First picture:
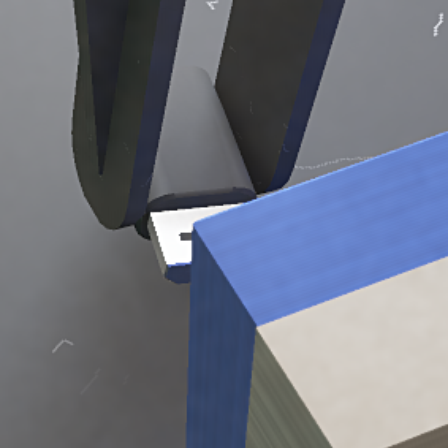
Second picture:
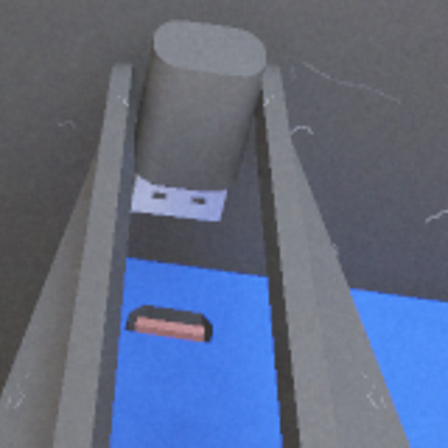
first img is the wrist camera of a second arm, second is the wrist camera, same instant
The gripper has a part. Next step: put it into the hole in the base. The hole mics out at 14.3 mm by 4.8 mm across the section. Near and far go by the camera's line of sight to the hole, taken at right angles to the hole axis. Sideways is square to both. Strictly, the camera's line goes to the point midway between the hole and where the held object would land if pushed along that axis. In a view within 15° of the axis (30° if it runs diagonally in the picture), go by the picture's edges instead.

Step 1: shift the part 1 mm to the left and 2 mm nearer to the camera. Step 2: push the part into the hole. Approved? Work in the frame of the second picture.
No. Tilt the part's back end 9.3° to the left and 5.4° further from the camera, pivoting on its tip. Roll it 8.5° clockwise, as seen from its back end. Then make that move, and push it straight in.
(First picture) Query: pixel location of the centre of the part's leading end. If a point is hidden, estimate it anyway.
(216, 270)
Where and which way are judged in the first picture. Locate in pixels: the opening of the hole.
(295, 391)
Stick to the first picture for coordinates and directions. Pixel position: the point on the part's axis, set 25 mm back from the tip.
(167, 129)
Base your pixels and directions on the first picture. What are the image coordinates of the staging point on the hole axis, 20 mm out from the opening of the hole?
(220, 274)
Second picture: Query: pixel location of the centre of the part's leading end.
(175, 204)
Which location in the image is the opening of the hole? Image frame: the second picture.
(170, 322)
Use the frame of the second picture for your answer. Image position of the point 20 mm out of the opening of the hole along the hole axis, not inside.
(169, 227)
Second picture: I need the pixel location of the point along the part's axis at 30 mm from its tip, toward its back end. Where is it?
(207, 59)
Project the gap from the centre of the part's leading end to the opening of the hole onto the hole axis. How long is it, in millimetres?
22 mm
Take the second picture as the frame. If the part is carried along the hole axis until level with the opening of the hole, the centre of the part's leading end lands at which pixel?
(176, 310)
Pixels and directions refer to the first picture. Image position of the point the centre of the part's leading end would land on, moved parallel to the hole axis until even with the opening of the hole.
(298, 400)
